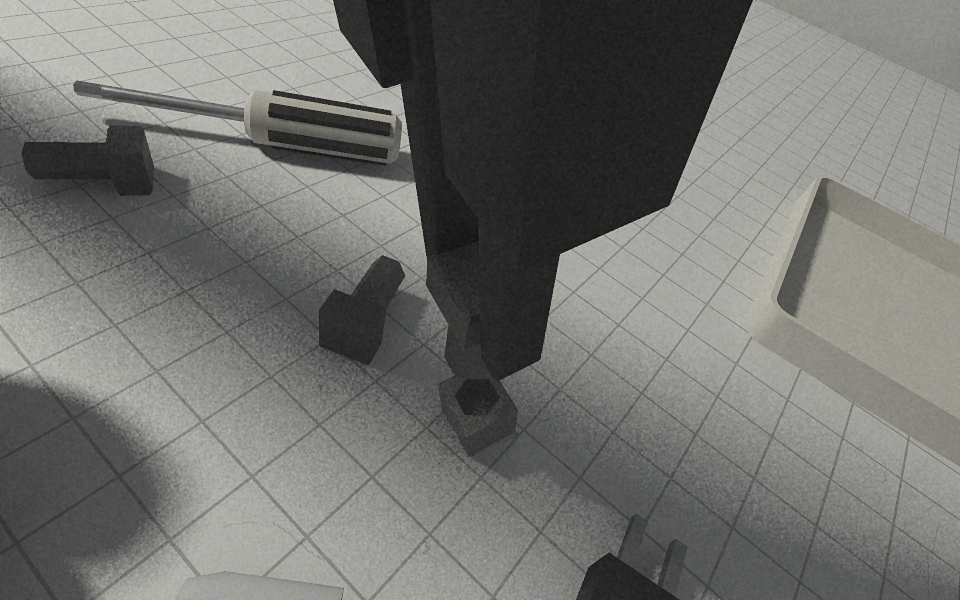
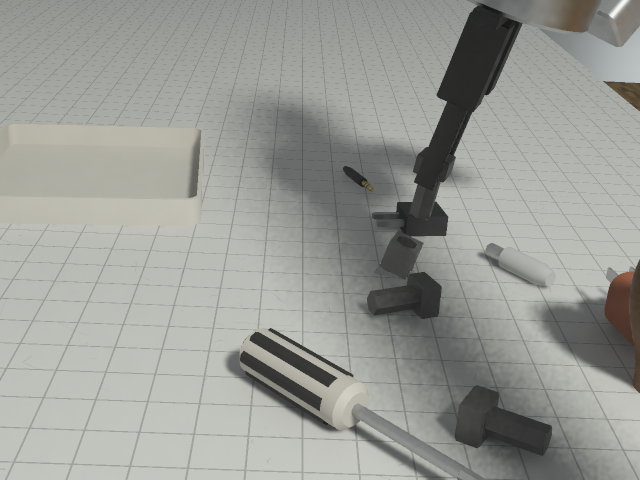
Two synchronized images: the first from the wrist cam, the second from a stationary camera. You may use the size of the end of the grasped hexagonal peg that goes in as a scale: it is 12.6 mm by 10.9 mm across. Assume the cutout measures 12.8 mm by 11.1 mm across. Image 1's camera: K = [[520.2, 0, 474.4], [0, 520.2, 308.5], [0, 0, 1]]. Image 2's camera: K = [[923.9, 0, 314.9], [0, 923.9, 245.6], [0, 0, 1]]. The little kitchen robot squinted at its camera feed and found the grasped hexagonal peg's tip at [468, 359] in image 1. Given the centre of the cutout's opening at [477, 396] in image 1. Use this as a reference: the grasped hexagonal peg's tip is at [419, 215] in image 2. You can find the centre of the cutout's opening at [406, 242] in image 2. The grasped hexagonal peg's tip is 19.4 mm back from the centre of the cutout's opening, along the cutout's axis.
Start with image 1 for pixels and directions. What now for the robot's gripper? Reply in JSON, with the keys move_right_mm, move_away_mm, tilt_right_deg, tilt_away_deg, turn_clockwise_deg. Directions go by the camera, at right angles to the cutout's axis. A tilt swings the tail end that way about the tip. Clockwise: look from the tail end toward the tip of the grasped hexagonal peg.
{"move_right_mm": 1.7, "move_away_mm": -1.5, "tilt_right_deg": -8, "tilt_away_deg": 0, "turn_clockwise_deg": 0}
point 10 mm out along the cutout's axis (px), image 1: [476, 381]
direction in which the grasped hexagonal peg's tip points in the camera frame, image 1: [-0.11, 0.56, 0.82]
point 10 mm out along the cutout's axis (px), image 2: [413, 227]
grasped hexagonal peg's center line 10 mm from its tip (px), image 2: [424, 198]
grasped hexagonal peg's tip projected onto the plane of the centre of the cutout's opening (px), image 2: [407, 244]
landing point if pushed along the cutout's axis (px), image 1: [470, 392]
